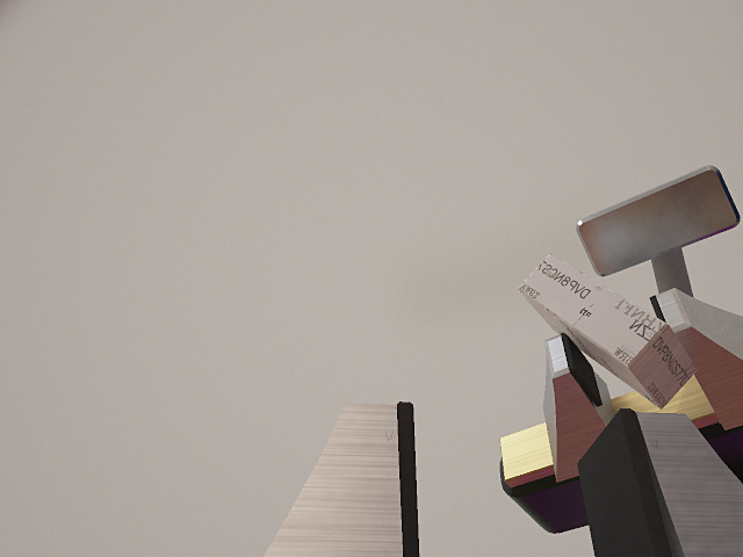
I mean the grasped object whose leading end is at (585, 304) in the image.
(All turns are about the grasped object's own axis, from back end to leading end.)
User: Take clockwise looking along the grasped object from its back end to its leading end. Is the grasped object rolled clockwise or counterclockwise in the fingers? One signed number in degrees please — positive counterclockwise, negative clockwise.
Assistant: -31.2
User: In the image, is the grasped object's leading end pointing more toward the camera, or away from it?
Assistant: Toward
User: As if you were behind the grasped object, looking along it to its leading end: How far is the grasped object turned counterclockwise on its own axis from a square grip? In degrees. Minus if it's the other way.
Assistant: -31.2
